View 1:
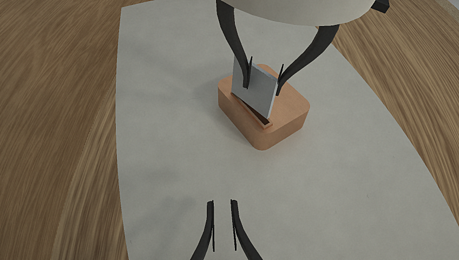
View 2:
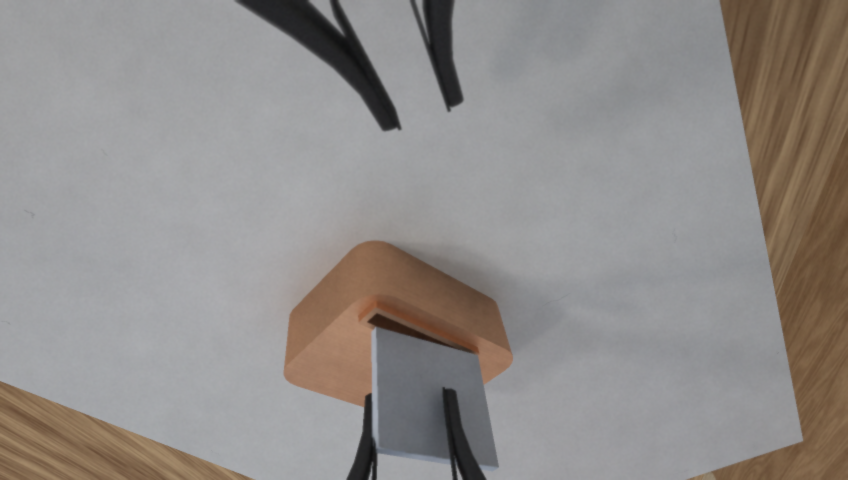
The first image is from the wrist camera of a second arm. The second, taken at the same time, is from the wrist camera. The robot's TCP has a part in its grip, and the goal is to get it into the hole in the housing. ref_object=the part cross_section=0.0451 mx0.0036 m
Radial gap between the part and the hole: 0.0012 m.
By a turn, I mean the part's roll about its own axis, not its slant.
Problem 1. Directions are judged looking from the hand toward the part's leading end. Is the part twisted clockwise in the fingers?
yes
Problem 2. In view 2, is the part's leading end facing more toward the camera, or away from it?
away
